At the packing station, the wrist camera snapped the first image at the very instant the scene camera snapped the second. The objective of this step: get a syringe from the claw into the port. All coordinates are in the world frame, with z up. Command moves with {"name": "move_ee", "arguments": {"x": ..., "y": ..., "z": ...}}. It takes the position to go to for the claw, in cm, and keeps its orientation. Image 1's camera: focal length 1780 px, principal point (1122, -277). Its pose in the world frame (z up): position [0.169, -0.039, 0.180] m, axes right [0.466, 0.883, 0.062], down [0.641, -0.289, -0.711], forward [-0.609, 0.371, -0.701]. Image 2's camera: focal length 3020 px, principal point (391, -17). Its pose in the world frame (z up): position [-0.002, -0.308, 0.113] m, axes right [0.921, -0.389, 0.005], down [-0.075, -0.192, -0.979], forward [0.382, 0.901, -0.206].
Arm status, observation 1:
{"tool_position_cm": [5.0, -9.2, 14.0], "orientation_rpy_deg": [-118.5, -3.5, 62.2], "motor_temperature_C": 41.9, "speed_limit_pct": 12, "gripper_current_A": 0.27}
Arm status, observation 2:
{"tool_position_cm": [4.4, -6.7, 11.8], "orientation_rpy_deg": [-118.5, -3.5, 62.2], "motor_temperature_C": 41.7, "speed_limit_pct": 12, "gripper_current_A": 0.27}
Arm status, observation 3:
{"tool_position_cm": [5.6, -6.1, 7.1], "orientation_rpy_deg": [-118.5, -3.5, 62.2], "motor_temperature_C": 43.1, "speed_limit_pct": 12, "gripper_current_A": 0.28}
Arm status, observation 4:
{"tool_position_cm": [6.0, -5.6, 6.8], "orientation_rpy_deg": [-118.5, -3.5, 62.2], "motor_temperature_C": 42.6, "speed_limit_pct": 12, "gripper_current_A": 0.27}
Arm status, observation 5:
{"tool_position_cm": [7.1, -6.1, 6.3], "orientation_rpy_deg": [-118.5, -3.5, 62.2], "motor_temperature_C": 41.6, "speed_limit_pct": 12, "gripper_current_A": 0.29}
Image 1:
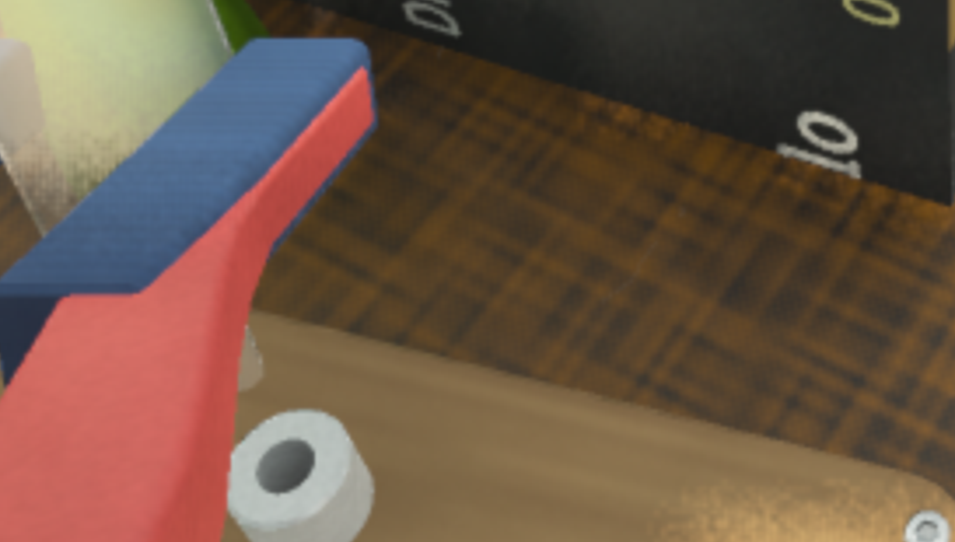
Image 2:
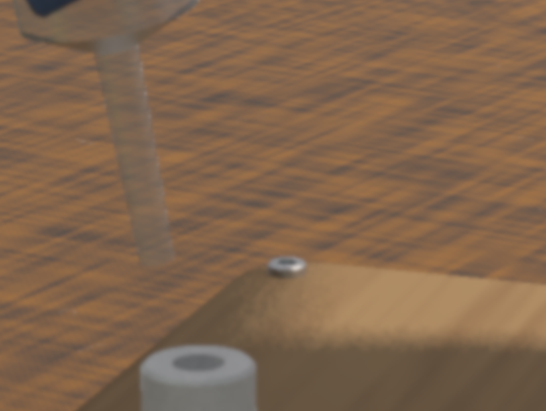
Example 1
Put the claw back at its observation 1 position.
{"name": "move_ee", "arguments": {"x": 5.0, "y": -9.2, "z": 14.0}}
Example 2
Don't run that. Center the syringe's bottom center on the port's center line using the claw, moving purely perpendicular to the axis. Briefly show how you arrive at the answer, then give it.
Now at [7.1, -6.1, 6.3]
Move by [0.4, 0.0, 0.0]
x: 7.1 + 0.4 = 7.5
y: -6.1 + 0.0 = -6.1
z: 6.3 + 0.0 = 6.3
Answer: {"name": "move_ee", "arguments": {"x": 7.5, "y": -6.1, "z": 6.3}}
